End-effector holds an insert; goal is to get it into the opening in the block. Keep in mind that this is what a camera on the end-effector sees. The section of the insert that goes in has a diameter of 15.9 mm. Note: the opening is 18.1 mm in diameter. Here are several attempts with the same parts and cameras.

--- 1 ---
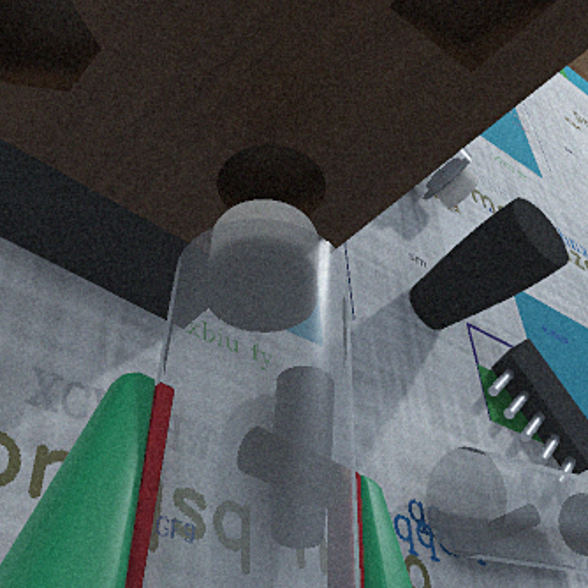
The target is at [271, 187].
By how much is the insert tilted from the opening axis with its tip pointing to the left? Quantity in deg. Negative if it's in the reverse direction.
0
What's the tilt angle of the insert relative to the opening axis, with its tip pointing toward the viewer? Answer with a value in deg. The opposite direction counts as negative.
0
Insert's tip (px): [265, 236]
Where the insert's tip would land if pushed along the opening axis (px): [269, 177]
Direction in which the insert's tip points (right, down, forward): [0.02, -0.65, 0.76]

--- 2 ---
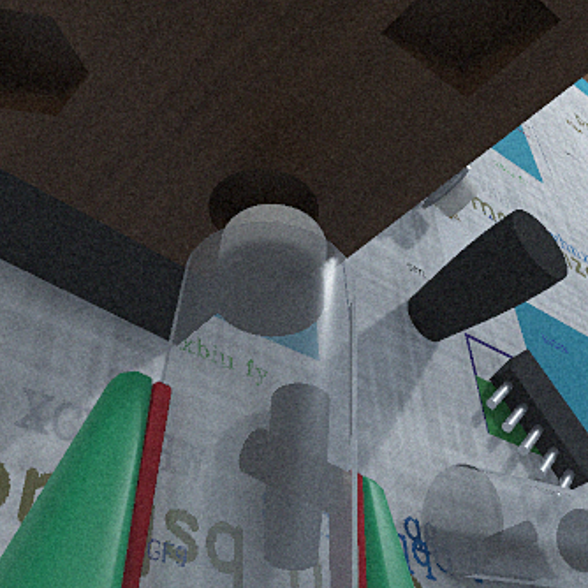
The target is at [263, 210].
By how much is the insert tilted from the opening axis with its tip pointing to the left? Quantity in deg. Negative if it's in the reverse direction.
-2
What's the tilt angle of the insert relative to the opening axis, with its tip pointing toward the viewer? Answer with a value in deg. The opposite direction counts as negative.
-1
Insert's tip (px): [274, 241]
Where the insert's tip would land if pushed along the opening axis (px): [277, 198]
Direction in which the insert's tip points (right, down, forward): [0.06, -0.63, 0.77]

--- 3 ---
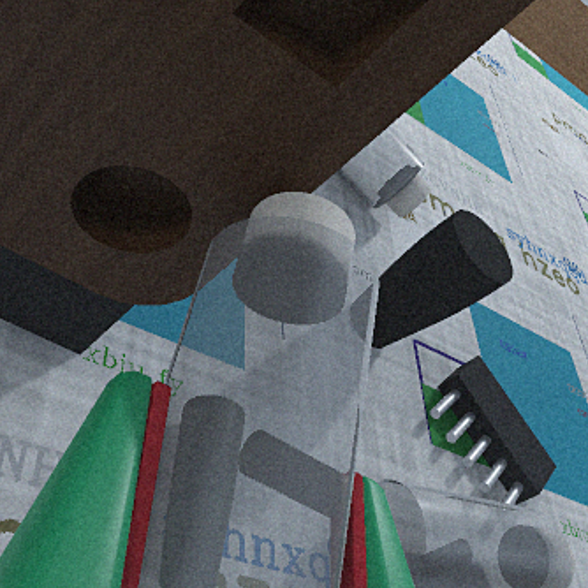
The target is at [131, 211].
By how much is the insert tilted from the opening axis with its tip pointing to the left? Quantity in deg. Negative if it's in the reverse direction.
-8
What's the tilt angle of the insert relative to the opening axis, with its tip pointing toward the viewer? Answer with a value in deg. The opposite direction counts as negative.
6
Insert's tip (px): [302, 226]
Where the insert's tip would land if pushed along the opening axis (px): [303, 219]
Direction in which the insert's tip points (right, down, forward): [0.18, -0.70, 0.69]

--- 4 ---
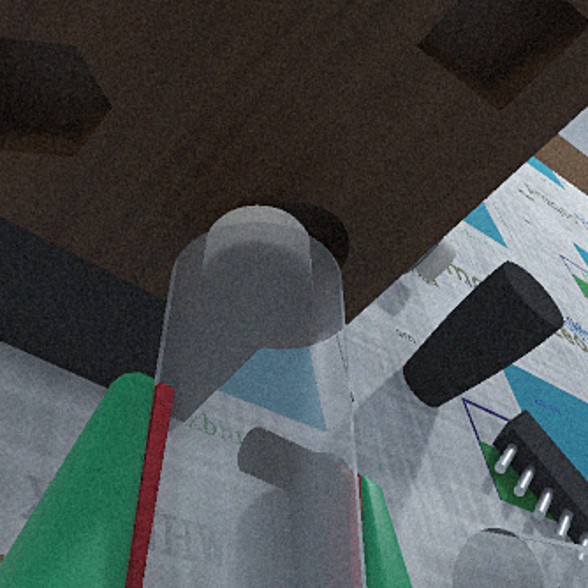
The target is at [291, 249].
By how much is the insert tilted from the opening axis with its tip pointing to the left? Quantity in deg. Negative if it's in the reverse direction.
-4
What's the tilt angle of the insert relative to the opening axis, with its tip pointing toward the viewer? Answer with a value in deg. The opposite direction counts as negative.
4
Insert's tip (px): [258, 243]
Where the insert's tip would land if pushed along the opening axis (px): [258, 239]
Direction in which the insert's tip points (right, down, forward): [-0.01, -0.61, 0.79]
